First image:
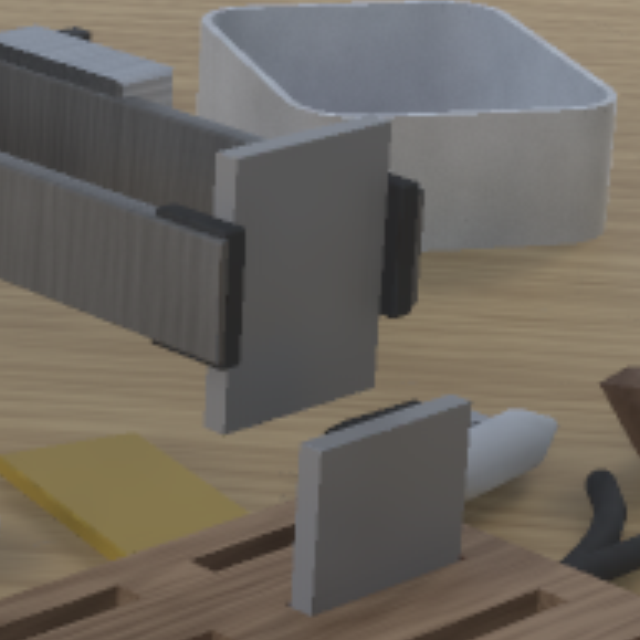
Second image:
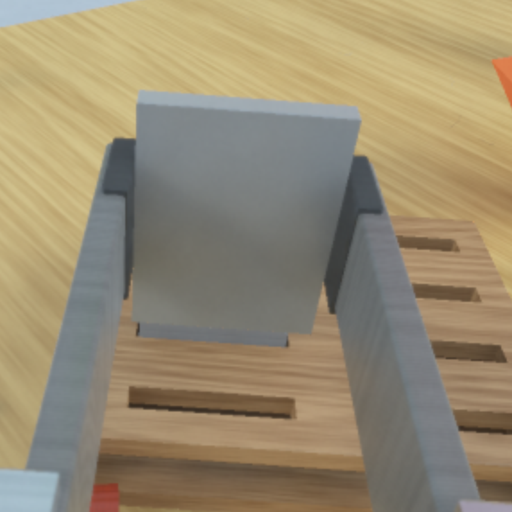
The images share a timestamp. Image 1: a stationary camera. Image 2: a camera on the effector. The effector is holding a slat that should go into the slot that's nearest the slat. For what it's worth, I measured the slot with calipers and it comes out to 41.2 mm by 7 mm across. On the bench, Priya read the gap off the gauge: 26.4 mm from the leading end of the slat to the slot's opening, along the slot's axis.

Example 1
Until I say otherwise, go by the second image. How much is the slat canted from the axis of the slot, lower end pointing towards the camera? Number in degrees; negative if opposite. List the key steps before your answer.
If it were straight, the slat would be seen about 48° from end-on
It's seen about 48° from end-on
Its rear end leans 48 - 48 = 0°
So: 0
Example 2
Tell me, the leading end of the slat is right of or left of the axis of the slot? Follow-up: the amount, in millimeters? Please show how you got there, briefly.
Lower end at [221, 320], slot at [211, 402]
Gap along the axis ≈ 26.4 mm
Pushed straight in, it lands at [211, 400]
Its miss has a component of 0.6 px left
Scale that way ≈ 4.1 px/mm
Offset = 0.6 / 4.1 = 0.1 mm
So: 0.1 mm left
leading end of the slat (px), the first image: [290, 407]
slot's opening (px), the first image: [280, 538]
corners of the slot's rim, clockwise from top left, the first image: [188, 560], [343, 506], [369, 517], [214, 572]
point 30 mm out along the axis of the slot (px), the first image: [288, 388]
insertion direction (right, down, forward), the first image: [-0.03, 0.92, 0.39]
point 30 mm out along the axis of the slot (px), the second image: [223, 310]
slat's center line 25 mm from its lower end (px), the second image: [233, 228]
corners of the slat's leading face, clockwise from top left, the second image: [133, 306], [308, 319], [311, 335], [131, 322]
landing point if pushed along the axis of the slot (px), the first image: [283, 539]
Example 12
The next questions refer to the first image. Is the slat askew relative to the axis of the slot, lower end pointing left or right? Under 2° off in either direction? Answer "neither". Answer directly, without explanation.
neither
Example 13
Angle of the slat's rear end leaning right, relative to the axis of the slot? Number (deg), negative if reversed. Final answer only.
0
